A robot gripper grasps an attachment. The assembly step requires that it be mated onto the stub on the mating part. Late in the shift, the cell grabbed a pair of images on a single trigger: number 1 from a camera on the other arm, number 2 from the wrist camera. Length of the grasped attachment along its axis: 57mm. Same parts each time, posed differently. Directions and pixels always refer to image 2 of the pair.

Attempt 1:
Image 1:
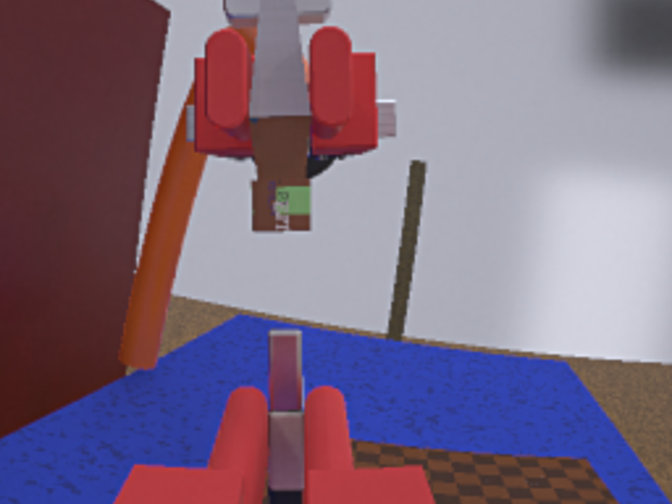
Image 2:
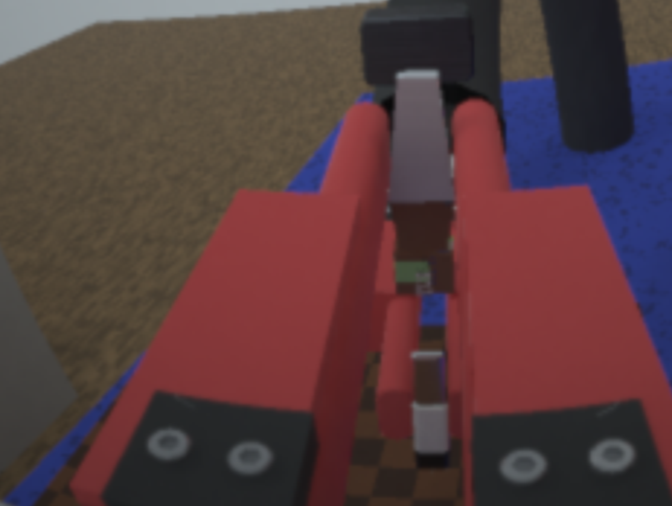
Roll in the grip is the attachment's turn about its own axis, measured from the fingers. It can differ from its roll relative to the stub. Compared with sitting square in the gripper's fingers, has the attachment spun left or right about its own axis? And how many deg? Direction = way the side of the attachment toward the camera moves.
0°
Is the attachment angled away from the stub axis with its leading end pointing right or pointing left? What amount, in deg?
0°
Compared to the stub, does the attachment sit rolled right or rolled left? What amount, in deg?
0°

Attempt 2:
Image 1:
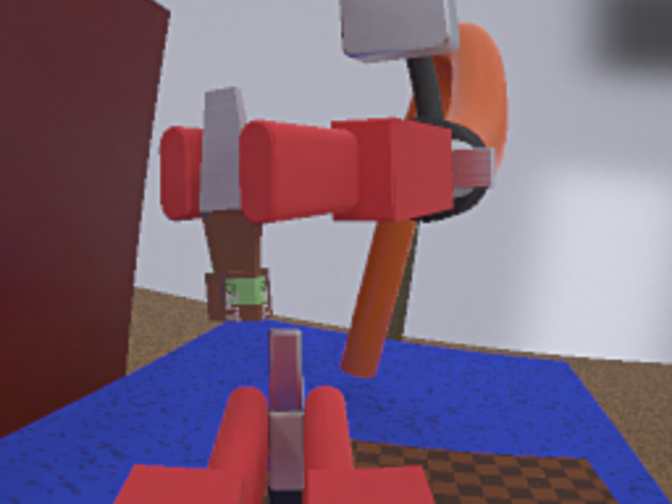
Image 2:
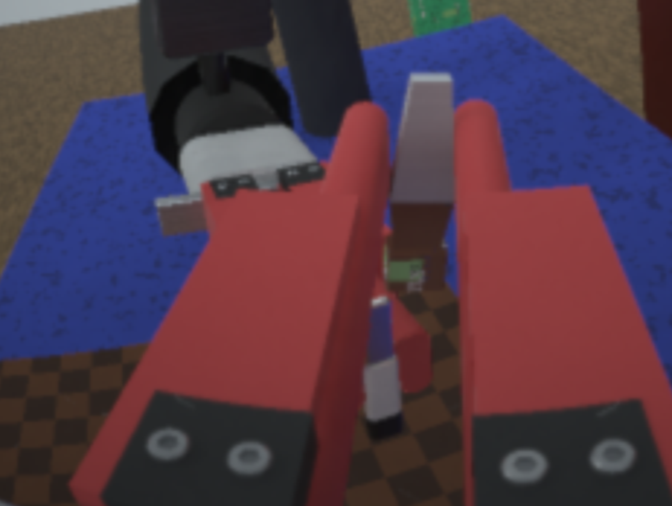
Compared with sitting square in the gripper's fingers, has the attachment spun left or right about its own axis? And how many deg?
9° right
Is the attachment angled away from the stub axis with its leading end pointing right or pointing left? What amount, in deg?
5° left
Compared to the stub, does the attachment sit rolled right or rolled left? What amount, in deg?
20° left
